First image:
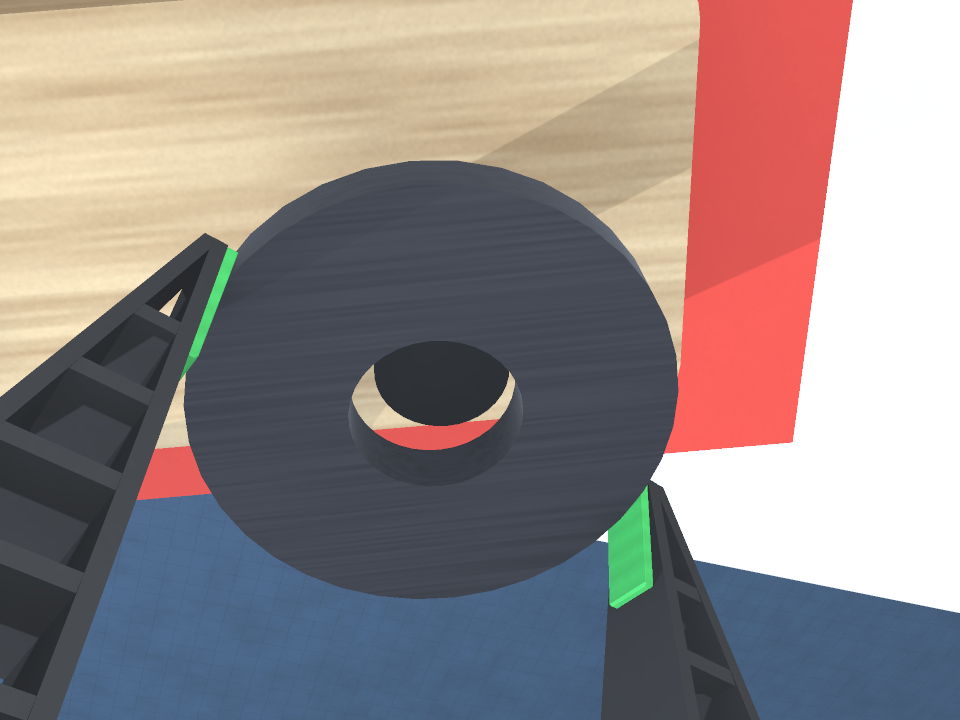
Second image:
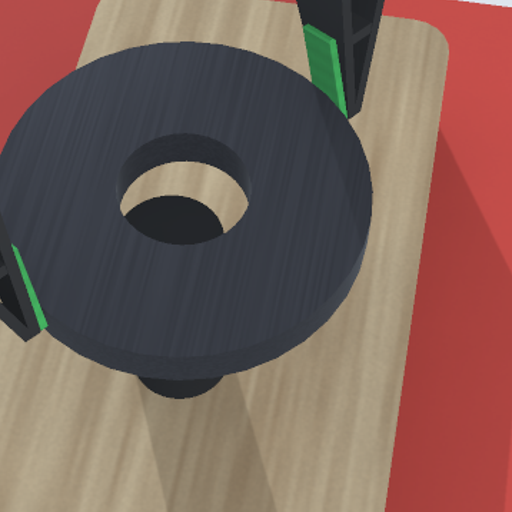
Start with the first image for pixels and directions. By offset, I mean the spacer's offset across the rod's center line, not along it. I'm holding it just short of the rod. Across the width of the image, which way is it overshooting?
To the left.
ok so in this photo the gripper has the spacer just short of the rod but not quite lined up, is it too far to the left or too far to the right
too far to the left
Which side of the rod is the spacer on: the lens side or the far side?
the lens side
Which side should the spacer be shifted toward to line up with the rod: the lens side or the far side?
the far side
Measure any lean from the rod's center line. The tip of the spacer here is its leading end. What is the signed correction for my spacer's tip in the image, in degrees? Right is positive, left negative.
2°
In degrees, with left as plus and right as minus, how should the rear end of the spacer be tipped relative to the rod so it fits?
+2°
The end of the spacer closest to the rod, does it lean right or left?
It leans left.
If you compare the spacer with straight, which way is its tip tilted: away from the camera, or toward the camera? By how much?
Away from the camera, 2 degrees
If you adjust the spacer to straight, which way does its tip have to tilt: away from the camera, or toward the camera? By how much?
Toward the camera, 2 degrees
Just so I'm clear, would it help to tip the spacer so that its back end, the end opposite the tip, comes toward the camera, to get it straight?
No
